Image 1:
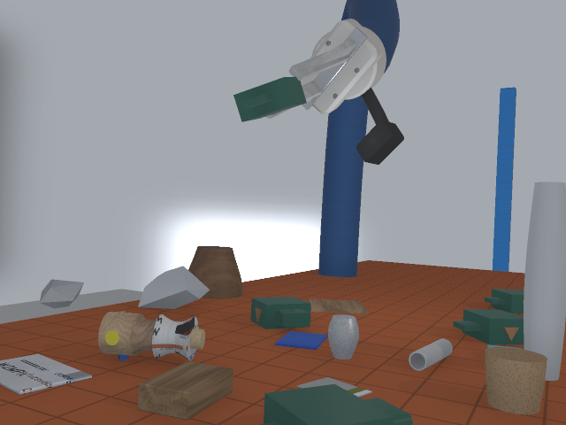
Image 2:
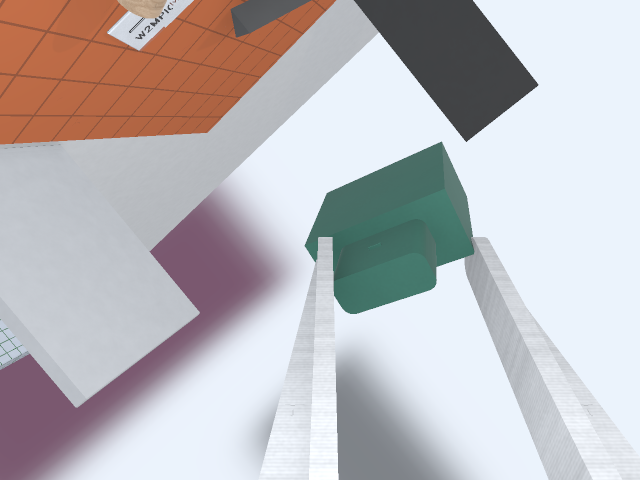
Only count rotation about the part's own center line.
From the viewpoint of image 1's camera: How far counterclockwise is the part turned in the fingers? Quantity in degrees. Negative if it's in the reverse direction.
-29.8

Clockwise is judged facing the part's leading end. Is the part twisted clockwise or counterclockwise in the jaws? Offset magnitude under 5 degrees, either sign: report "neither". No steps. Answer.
clockwise
